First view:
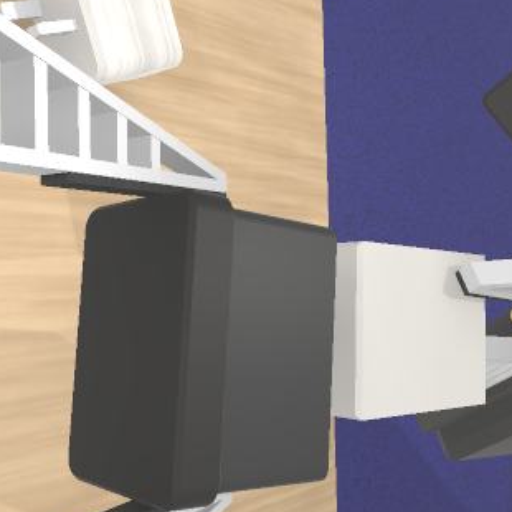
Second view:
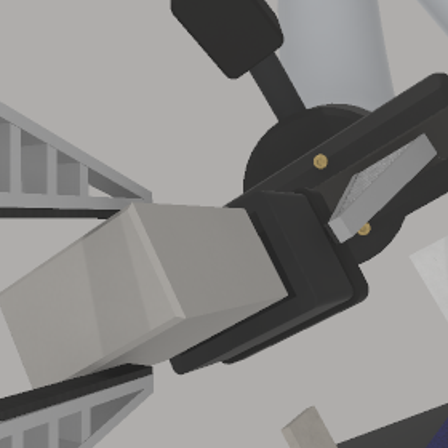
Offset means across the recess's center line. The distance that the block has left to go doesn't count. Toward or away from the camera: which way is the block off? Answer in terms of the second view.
Toward the camera

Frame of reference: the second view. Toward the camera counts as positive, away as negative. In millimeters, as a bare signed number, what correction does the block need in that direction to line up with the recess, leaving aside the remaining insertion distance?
-4.5

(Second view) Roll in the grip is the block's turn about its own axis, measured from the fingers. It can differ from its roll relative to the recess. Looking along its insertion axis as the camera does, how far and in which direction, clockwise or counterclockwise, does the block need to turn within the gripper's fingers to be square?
It needs to turn 29° clockwise in the fingers.

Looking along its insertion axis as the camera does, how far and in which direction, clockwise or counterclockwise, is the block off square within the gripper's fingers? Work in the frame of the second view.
It's 29° counterclockwise off square in the fingers.

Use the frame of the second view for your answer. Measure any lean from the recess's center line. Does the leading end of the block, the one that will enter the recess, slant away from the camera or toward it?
away

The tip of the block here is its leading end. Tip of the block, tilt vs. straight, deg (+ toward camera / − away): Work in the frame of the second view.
-3°
